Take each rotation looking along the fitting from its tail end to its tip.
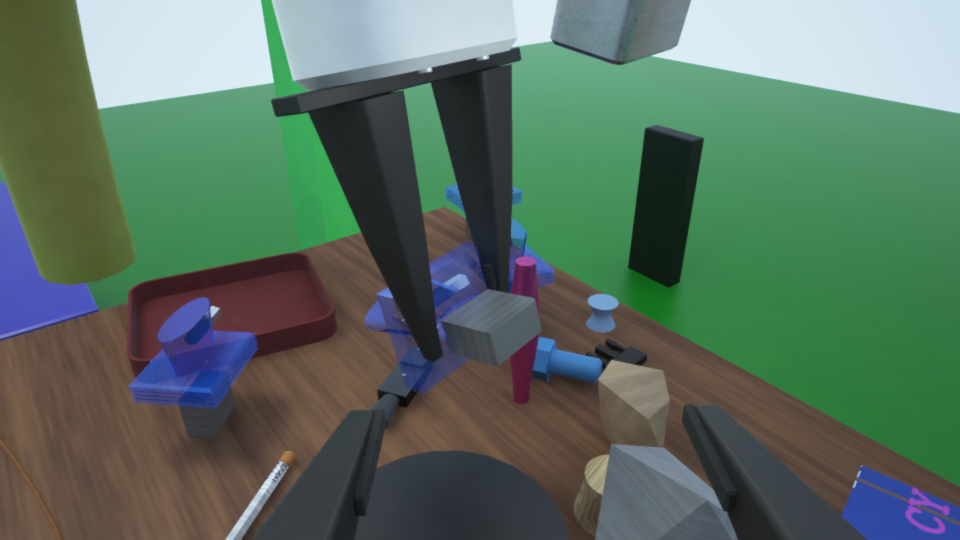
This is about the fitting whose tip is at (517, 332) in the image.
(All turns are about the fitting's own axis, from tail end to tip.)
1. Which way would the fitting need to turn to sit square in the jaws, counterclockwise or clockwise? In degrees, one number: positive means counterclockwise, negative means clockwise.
4
